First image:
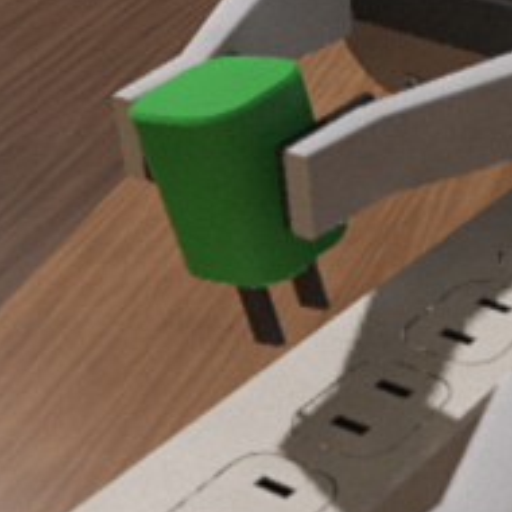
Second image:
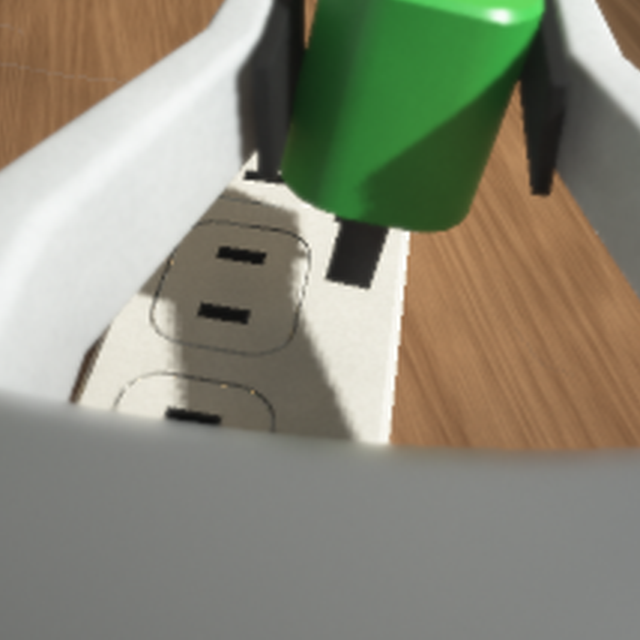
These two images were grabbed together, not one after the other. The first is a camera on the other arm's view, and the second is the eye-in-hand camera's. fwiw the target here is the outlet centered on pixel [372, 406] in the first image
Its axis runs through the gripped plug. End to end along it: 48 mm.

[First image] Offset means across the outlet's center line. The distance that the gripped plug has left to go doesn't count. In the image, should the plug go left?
No

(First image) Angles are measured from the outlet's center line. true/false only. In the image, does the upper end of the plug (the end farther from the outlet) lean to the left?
true

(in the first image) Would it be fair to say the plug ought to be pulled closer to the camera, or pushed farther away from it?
pulled

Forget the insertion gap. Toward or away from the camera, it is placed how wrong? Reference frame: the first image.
Too far away from the camera

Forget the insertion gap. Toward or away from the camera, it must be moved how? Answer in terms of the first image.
Toward the camera

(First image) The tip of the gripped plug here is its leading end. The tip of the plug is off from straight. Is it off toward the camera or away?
toward

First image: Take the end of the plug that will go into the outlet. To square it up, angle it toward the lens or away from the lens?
Away from the lens

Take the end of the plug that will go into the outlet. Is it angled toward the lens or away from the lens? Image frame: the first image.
Toward the lens
